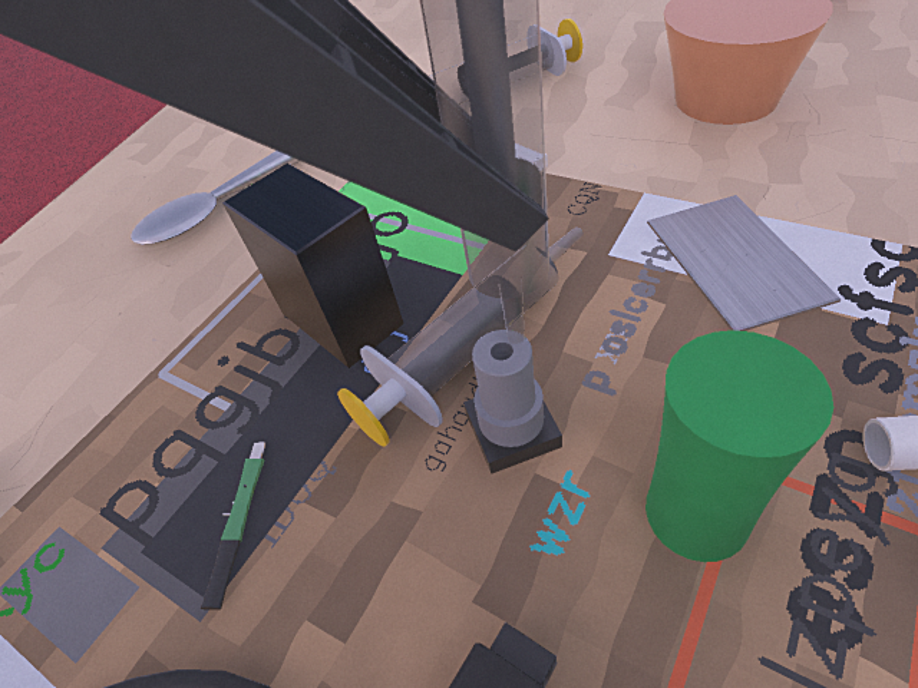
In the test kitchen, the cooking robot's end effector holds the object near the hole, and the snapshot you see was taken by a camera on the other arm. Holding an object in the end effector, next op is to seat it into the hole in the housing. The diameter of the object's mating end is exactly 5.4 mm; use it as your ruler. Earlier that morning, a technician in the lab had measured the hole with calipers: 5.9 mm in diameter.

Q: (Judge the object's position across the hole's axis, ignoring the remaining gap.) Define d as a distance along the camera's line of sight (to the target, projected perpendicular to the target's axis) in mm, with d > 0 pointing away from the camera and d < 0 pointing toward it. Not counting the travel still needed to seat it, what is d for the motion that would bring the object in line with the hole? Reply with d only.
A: -1.1
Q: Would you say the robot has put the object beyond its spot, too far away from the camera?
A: Yes
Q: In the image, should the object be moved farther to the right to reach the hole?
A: No
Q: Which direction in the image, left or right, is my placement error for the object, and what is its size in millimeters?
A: Right, 4.0 mm
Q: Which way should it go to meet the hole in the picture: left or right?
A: Left
